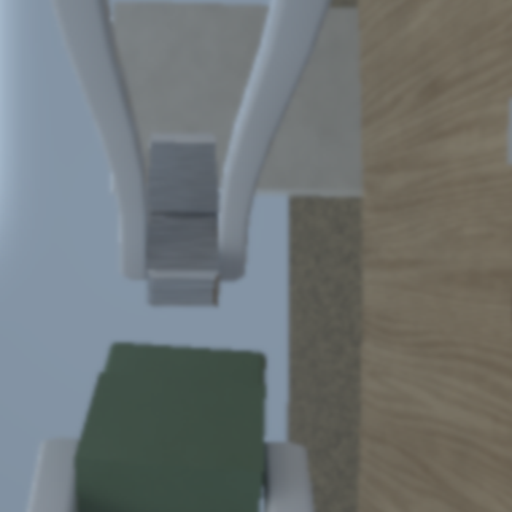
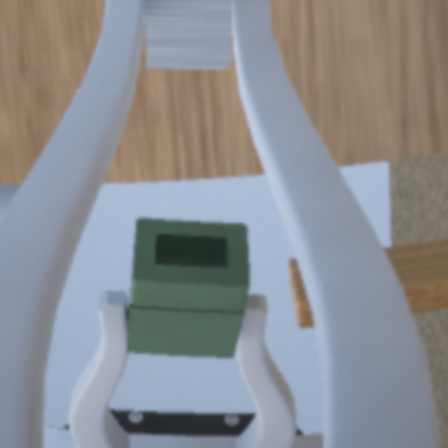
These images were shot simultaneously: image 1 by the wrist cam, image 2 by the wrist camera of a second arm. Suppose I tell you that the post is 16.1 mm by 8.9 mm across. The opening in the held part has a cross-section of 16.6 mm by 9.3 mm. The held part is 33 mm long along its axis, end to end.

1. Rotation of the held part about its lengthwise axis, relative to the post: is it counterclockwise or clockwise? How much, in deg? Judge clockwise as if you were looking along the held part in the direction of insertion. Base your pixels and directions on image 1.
0°
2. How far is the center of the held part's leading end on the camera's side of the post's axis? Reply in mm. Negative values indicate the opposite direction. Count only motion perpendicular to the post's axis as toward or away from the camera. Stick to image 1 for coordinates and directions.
8.8
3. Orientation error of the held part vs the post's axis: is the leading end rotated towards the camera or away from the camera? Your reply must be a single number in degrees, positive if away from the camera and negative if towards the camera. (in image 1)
0
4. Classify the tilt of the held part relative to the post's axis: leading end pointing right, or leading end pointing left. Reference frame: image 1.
Right
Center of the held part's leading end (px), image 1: (186, 392)
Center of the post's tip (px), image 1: (182, 291)
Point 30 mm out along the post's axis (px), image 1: (183, 366)
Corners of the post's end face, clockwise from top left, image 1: (152, 278), (213, 279), (212, 304), (152, 302)
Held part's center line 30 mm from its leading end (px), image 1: (168, 506)
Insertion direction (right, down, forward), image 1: [0.02, -0.42, 0.91]
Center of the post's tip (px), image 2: (189, 58)
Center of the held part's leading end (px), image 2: (191, 250)
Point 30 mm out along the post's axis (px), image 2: (190, 161)
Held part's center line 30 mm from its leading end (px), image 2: (181, 317)
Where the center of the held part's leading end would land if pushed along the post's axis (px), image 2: (190, 87)
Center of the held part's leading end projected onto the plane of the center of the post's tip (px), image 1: (185, 255)
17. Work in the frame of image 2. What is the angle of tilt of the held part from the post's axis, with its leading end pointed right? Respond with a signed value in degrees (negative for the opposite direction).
5
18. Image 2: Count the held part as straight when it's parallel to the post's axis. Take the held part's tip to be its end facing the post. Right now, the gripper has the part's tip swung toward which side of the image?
Right
